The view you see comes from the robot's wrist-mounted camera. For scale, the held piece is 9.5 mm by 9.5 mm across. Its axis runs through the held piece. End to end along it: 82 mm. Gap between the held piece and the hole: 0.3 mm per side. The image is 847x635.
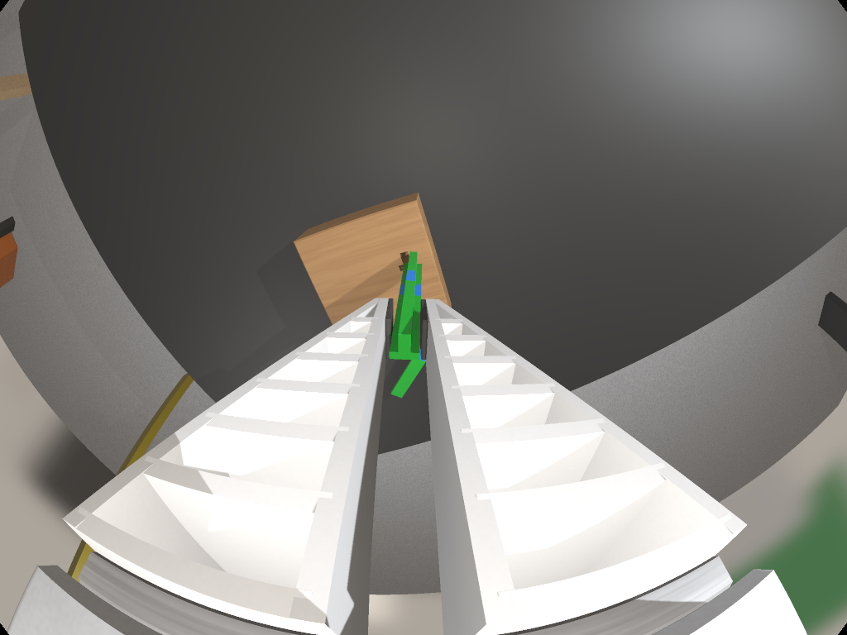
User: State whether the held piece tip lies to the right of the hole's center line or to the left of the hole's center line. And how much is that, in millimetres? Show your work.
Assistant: Tip at (413, 260), hole at (406, 260)
Gap along the axis ≈ 1.6 mm
Pushed straight in, it lands at (413, 259)
Its miss has a component of 6.8 px right
Scale that way ≈ 1.85 px/mm
Offset = 6.8 / 1.85 = 3.7 mm
Answer: 3.7 mm right
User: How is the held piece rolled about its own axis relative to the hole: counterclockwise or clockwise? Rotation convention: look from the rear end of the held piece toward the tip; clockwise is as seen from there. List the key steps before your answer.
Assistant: Across its tip, its midline runs from (404, 259) to (422, 260)
Matched to the hole, that would run from (404, 262) to (421, 257)
So it's rolled about 19° clockwise
Answer: Clockwise
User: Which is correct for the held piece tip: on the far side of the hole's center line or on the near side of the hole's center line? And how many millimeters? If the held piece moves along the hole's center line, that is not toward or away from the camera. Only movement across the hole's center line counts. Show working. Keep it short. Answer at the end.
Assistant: Tip at (413, 260), hole at (406, 260)
Gap along the axis ≈ 1.6 mm
Pushed straight in, it lands at (413, 259)
Its miss has a component of 2.8 px to the near side
Scale that way ≈ 1.71 px/mm
Offset = 2.8 / 1.71 = 1.6 mm
Answer: 1.6 mm to the near side
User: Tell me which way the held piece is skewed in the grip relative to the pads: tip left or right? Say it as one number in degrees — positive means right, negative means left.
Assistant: +2
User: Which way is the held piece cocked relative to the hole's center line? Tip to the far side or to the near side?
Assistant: Far side
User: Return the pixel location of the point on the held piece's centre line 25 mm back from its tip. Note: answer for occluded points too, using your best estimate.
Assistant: (411, 277)
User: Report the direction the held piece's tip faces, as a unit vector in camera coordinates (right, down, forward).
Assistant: [0.01, -0.49, 0.87]
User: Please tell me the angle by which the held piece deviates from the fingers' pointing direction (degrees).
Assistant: 6
